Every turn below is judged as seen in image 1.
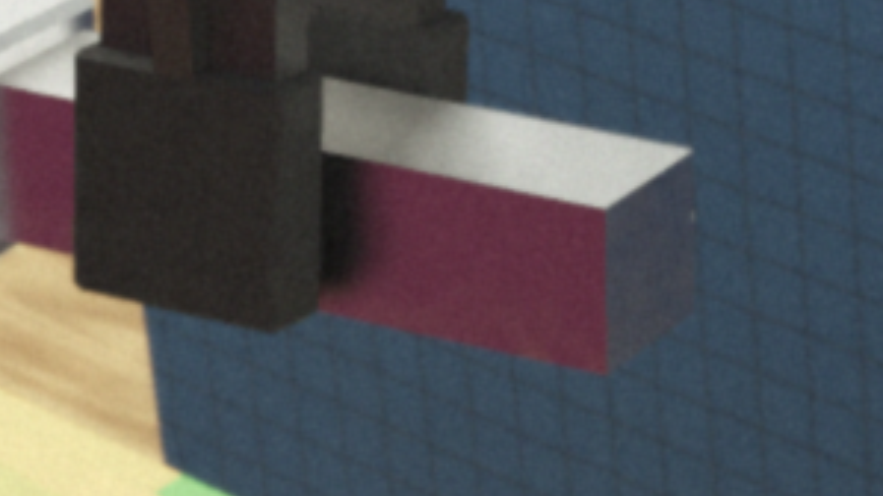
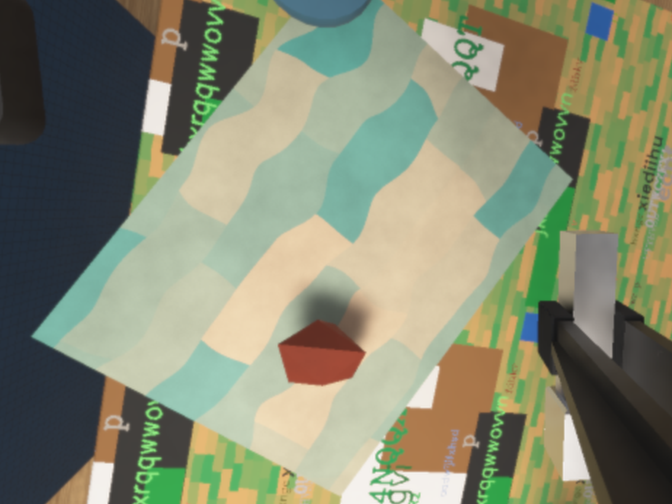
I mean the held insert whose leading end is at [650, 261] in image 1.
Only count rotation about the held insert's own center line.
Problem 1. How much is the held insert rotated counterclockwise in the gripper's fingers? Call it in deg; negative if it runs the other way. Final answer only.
5
